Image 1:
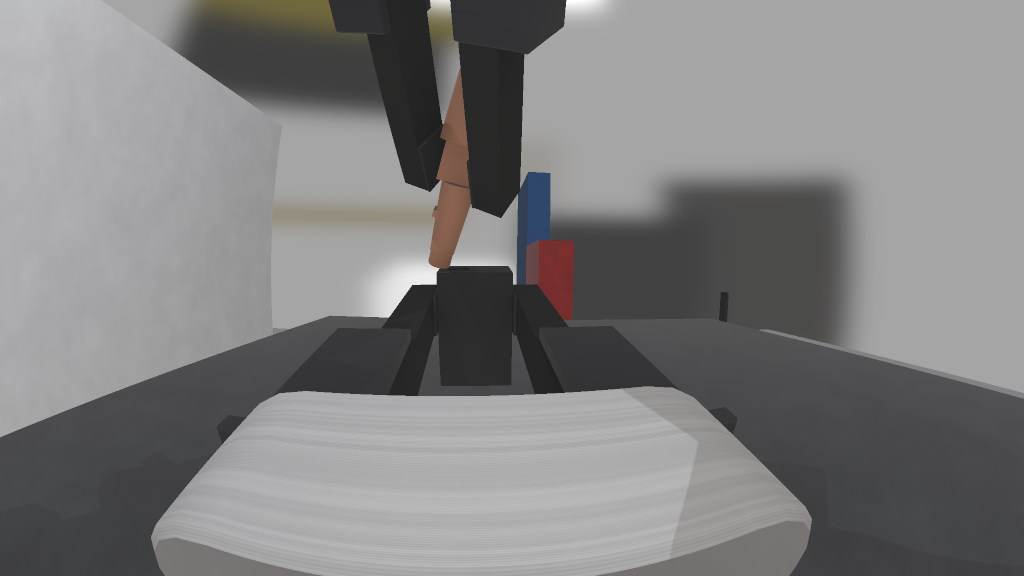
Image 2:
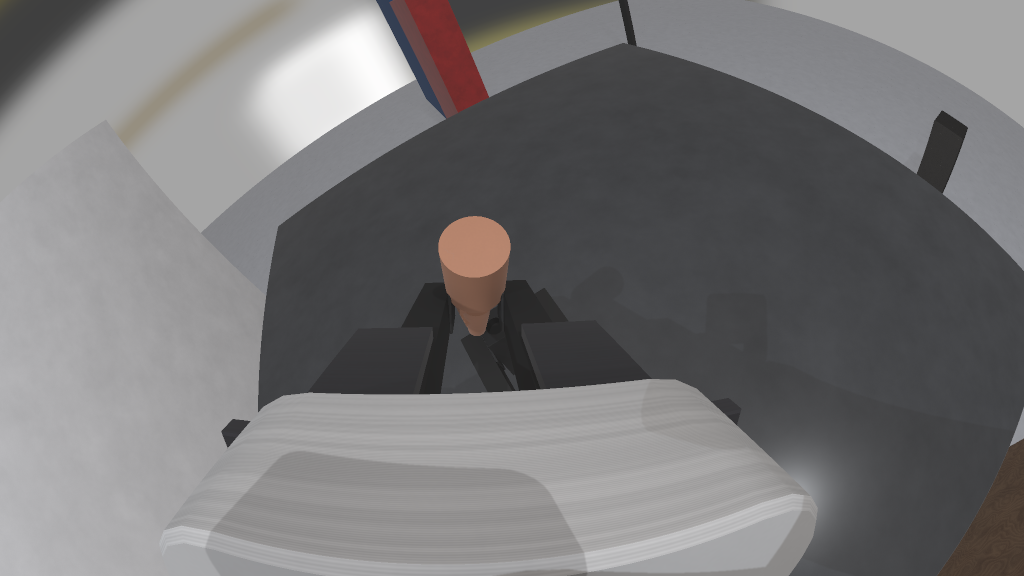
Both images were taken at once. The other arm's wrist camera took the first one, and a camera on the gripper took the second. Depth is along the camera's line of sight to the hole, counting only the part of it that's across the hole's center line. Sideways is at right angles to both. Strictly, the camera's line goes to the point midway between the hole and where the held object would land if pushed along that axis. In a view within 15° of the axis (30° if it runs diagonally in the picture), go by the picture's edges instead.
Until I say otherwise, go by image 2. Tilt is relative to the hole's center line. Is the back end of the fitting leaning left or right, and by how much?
Right, 12°

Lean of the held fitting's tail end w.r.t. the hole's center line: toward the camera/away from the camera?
toward

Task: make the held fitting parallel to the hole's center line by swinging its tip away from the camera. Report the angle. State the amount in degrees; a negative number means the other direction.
-17
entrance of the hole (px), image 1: [458, 269]
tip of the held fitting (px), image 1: [438, 263]
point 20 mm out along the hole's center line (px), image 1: [458, 225]
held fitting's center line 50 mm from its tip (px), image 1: [466, 159]
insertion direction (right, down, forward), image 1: [-0.01, 0.98, 0.19]
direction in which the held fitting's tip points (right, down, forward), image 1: [-0.29, 0.87, 0.40]
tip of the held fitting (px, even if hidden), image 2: [476, 327]
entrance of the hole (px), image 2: [494, 326]
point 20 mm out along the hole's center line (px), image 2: [483, 310]
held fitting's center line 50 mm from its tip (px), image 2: [475, 291]
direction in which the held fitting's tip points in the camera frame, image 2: [-0.07, 0.43, 0.90]
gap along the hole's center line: 1.9 mm
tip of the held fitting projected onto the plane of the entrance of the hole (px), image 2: [478, 329]
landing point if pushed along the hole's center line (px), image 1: [439, 267]

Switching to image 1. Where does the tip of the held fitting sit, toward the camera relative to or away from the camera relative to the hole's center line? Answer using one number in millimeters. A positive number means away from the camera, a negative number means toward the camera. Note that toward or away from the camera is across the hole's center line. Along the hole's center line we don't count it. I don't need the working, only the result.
4.9

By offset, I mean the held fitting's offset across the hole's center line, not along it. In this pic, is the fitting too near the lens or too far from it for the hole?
Too far

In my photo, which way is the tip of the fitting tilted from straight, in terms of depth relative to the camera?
Away from the camera
